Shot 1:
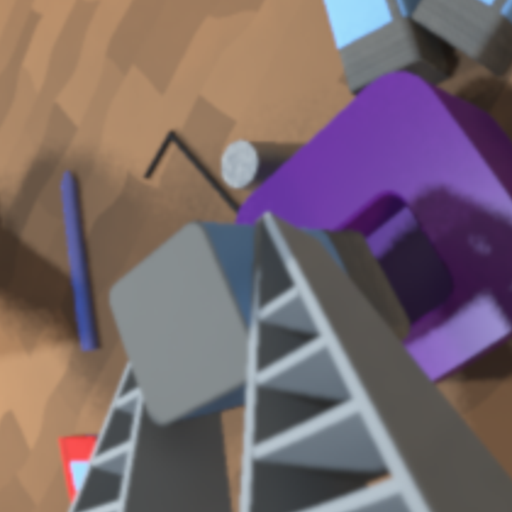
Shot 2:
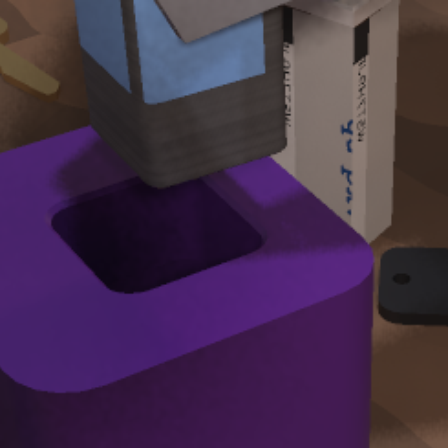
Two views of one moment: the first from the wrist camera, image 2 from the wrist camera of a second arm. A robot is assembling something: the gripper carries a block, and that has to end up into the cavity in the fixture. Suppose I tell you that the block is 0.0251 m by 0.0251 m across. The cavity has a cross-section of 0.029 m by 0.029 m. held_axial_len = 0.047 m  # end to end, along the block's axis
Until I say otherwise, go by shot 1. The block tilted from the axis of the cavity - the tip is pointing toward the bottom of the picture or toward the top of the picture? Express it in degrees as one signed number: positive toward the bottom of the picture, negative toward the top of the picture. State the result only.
0
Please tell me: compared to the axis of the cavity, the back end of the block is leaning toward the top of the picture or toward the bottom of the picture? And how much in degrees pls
0°
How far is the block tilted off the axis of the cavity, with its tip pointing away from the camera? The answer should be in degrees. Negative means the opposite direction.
1
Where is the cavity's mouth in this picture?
(377, 273)
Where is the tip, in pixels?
(340, 308)
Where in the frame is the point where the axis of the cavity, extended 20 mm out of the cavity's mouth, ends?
(329, 277)
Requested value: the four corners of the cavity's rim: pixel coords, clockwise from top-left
(305, 255), (392, 185), (458, 291), (360, 357)
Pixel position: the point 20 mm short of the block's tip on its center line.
(283, 316)
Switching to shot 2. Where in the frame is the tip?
(188, 136)
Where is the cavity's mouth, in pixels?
(155, 226)
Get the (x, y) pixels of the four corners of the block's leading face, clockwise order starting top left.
(88, 123), (218, 86), (290, 149), (154, 191)
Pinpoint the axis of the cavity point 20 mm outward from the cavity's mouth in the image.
(145, 119)
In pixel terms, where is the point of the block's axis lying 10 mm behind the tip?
(183, 78)
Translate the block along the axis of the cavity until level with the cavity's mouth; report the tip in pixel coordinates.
(195, 224)
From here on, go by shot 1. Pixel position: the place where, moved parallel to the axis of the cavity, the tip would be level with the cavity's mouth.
(379, 301)
